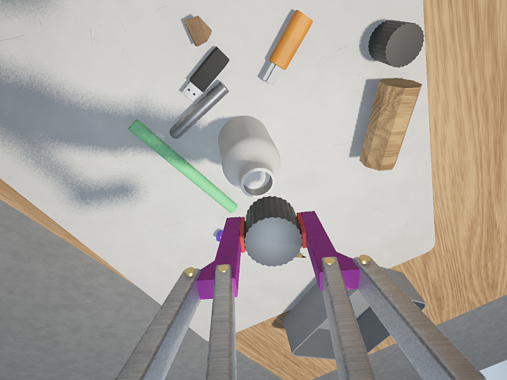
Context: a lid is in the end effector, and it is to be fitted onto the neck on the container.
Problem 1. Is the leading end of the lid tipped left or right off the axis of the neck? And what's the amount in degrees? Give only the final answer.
Right, 6°
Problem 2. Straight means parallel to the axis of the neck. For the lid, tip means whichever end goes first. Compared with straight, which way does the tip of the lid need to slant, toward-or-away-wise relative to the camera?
Toward the camera
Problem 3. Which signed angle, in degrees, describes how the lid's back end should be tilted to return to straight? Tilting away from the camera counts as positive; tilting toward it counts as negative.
+14°
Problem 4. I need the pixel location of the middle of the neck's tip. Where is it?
(258, 183)
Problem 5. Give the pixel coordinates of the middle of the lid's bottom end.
(270, 218)
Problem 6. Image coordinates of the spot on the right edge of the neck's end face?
(274, 178)
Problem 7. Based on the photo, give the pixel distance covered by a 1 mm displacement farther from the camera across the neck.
1.1
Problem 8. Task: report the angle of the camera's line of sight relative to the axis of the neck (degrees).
35°
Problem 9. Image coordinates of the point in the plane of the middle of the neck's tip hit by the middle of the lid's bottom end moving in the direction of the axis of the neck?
(258, 184)
